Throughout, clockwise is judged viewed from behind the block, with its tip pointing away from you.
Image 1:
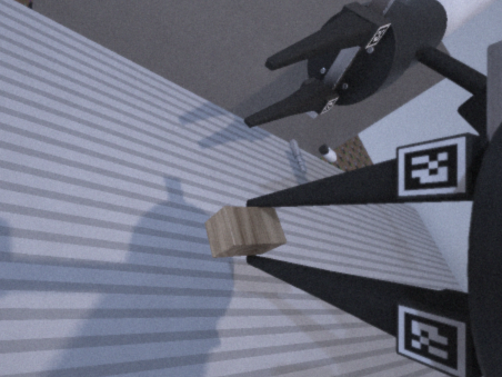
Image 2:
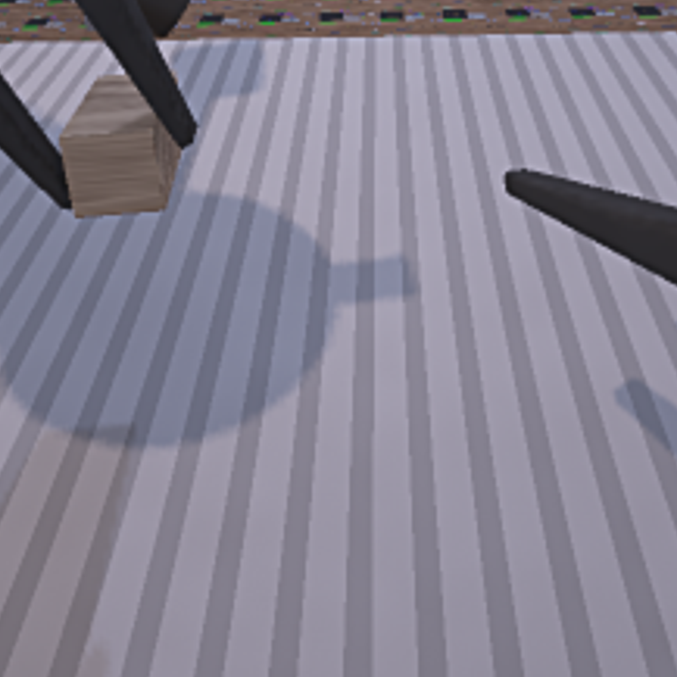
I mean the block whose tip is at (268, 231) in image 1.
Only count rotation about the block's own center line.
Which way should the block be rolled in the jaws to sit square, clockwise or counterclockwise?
Clockwise
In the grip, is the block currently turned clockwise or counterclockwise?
Counterclockwise
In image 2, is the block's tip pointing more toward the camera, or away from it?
Toward
